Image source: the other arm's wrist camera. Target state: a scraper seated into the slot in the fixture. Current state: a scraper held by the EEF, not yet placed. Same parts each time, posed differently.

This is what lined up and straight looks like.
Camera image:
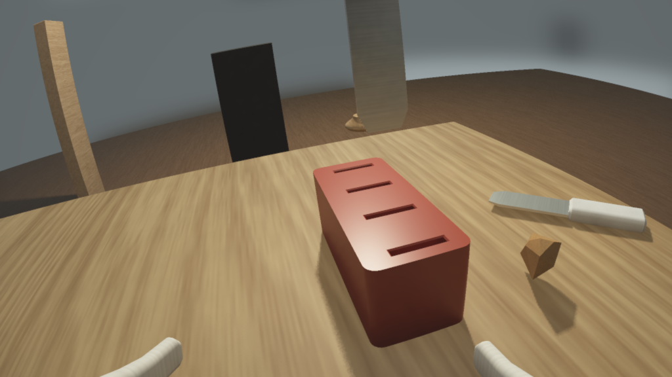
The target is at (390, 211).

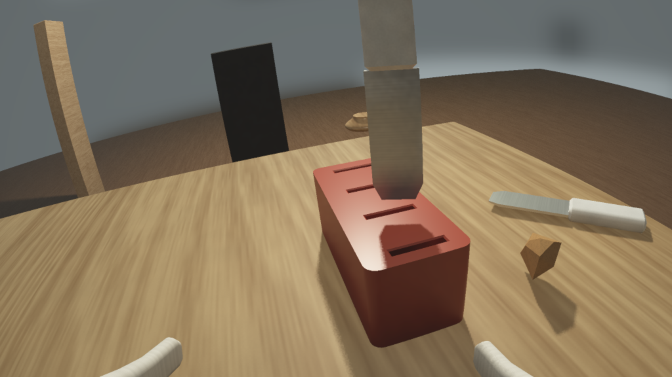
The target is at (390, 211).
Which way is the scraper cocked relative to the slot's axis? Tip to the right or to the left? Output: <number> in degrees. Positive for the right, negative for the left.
-1

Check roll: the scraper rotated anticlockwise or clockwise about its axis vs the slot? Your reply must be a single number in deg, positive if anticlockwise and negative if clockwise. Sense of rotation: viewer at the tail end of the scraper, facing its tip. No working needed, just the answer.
-24

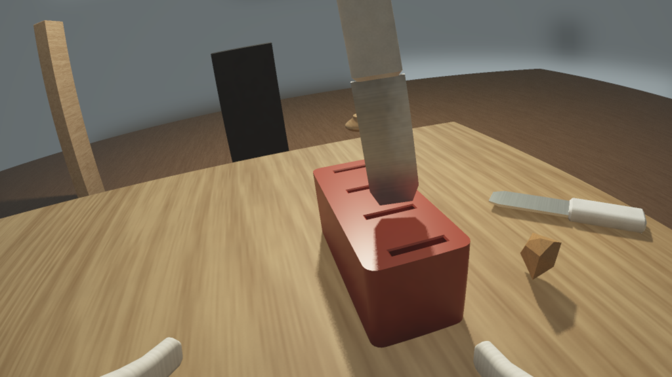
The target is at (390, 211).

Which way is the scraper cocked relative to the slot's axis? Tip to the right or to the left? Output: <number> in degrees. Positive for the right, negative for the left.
4

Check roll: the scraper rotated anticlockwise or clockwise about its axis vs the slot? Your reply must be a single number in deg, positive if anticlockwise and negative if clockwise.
-17

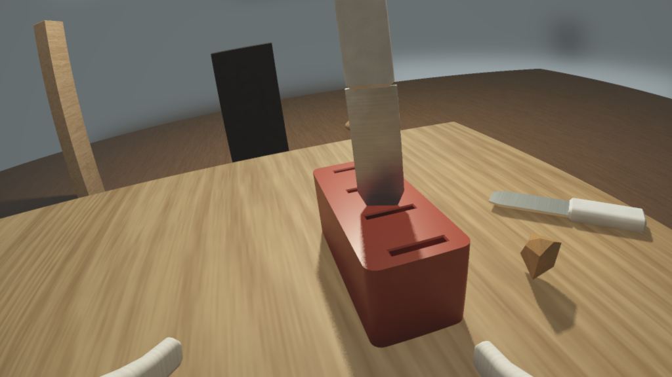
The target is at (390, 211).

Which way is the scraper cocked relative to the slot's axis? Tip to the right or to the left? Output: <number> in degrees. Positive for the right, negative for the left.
1

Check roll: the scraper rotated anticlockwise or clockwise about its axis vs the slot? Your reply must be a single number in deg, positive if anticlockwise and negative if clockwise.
-26

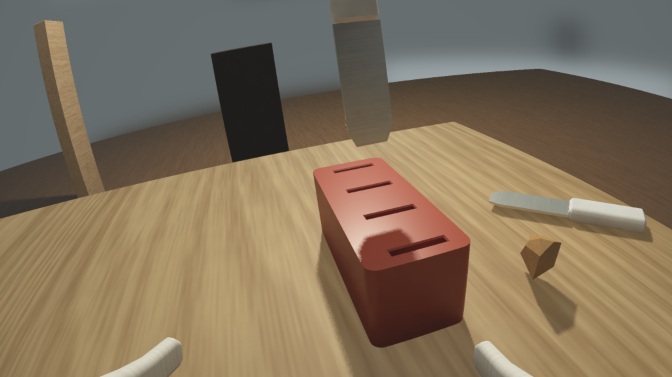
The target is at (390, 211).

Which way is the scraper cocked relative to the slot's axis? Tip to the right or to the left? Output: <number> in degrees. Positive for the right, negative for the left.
1

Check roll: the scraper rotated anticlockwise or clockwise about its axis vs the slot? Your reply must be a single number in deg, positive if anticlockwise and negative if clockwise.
1

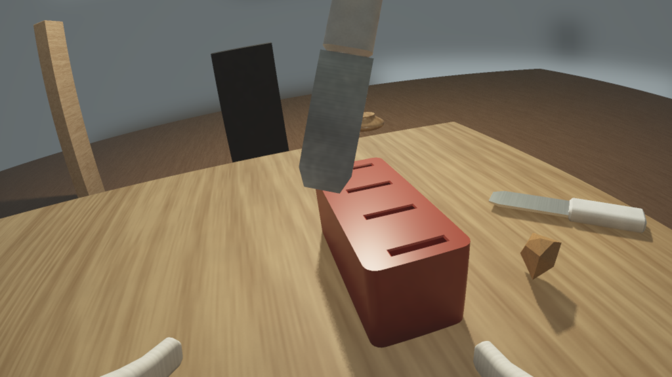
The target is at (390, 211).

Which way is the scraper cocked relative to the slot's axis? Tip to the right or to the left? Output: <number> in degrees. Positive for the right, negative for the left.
-17

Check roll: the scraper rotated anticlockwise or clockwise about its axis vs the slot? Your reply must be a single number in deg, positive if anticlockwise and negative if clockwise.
-18
